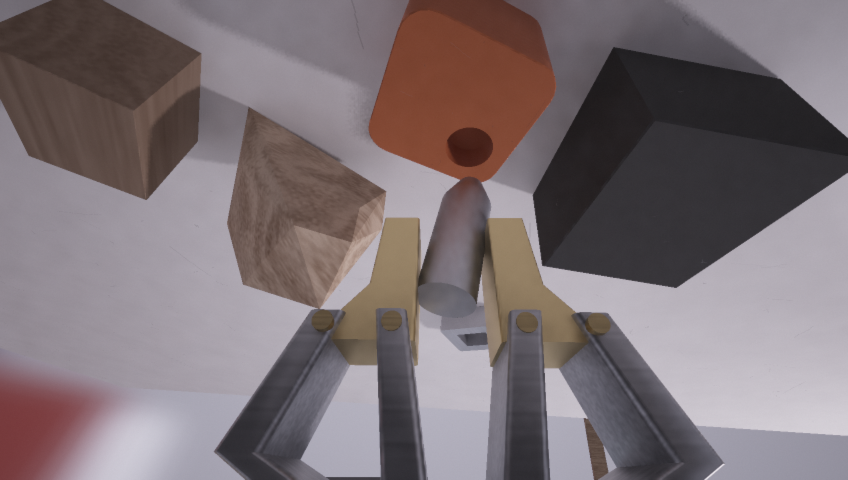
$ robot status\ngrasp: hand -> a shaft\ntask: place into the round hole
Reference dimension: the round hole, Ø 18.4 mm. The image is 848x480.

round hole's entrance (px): [469, 148]
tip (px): [470, 186]
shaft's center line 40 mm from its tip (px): [449, 279]
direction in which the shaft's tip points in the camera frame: [0.23, -0.73, 0.64]
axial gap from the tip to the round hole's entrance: 21.7 mm
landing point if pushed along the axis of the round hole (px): [471, 148]
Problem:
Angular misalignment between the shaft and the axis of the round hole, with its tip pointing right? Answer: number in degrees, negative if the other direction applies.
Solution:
6.9
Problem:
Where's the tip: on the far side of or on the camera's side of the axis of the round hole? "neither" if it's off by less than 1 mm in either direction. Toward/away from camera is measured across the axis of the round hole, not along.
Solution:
neither
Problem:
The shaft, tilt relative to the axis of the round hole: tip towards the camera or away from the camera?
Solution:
away
